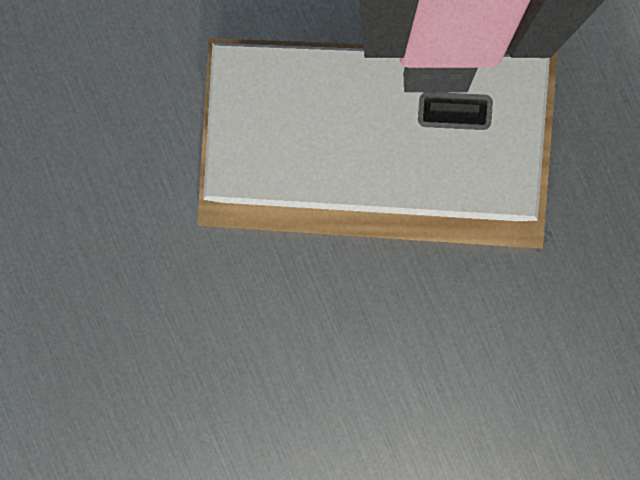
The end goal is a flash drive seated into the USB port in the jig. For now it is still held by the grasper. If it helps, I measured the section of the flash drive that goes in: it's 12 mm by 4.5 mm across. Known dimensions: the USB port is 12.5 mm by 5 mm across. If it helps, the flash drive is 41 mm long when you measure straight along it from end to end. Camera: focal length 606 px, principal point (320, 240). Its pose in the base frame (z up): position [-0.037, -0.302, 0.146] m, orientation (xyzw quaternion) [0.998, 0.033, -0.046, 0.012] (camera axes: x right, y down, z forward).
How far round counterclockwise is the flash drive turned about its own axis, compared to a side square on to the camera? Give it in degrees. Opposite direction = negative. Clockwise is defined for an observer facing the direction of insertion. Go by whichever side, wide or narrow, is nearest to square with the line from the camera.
+19
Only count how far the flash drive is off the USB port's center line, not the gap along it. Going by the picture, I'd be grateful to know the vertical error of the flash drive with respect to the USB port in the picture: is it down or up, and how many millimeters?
Up, 4.0 mm
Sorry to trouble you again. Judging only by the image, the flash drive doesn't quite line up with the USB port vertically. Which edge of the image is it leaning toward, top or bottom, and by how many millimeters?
Top, 4.0 mm
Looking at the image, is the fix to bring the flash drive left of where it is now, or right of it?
The fix is to bring it right.
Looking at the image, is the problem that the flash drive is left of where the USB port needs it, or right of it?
It's left of it.
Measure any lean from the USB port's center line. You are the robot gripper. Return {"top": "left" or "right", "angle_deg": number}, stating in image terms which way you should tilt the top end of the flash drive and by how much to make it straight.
{"top": "left", "angle_deg": 5}
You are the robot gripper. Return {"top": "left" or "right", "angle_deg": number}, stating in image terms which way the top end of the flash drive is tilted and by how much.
{"top": "right", "angle_deg": 5}
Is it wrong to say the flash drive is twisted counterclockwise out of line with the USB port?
No
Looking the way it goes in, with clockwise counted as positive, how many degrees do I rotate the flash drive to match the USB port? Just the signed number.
+5
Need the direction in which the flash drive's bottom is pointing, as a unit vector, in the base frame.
[-0.06, -0.34, -0.94]
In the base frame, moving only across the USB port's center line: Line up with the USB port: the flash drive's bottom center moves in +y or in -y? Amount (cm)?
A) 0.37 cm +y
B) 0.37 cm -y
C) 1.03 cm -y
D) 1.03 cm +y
B
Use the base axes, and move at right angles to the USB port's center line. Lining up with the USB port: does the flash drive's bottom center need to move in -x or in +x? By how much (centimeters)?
0.49 cm +x
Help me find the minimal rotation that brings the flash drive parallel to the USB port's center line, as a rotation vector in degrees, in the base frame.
[20, -4, 0]
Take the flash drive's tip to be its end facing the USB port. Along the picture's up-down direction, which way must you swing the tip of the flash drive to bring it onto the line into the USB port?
Upward
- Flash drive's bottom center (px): (435, 82)
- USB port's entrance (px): (455, 111)
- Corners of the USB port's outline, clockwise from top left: (424, 97), (487, 99), (486, 125), (422, 122)
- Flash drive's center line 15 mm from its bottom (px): (451, 32)
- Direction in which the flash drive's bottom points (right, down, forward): [0.00, 0.31, 0.95]
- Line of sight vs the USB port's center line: 13 degrees
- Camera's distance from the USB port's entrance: 12.7 cm
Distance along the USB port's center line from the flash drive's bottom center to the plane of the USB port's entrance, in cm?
Hard to tell when looking along the axis: roughly 0.00 to 1.30 cm. A side view would help.
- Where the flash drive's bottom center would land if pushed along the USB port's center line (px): (431, 91)
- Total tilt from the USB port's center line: 20 degrees
